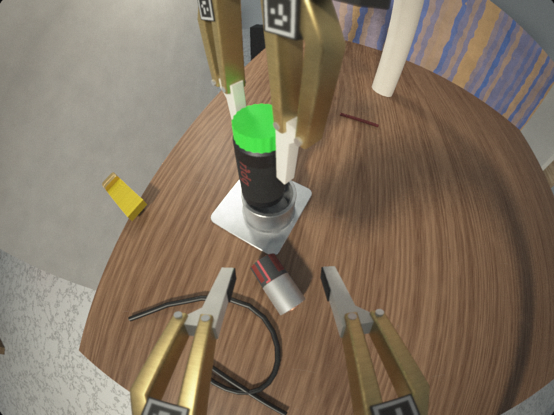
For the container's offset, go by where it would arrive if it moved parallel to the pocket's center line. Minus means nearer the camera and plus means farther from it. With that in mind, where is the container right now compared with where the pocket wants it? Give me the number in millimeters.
+2.0 mm

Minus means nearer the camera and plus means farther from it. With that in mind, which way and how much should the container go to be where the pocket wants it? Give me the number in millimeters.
-2.0 mm

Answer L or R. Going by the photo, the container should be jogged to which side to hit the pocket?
R

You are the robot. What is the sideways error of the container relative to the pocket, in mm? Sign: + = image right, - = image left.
-5.0 mm
